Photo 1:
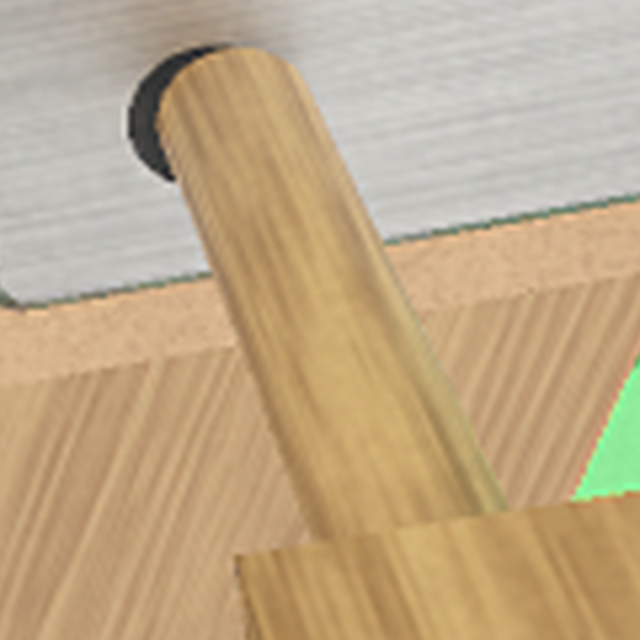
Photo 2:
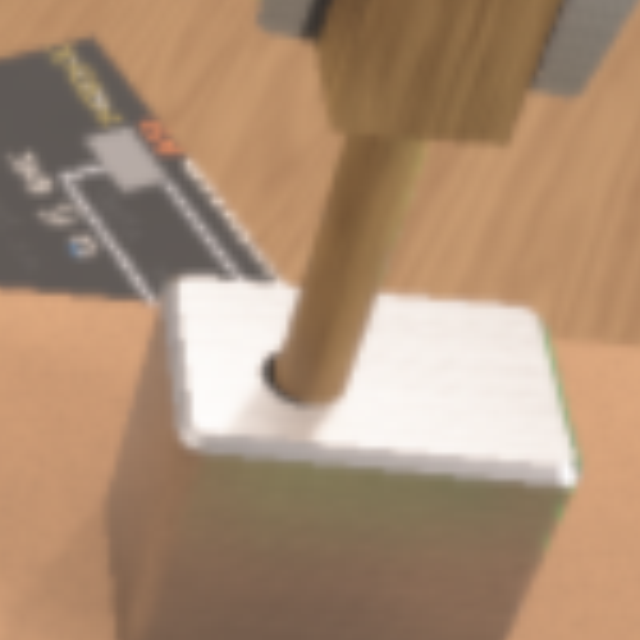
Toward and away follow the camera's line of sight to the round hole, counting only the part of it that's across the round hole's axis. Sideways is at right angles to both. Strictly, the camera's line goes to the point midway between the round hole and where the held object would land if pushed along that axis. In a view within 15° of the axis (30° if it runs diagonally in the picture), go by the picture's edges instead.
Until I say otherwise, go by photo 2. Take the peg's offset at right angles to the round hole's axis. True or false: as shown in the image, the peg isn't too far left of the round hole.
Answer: True

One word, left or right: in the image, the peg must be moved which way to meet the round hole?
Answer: left
